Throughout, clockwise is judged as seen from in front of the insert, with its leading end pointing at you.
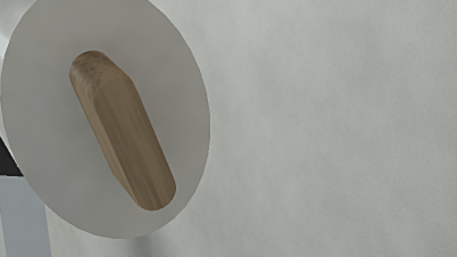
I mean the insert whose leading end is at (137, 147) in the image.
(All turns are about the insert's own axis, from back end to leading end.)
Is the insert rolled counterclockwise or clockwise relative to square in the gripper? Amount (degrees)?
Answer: 27° counterclockwise

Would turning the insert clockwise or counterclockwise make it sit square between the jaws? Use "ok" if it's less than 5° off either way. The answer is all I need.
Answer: Clockwise
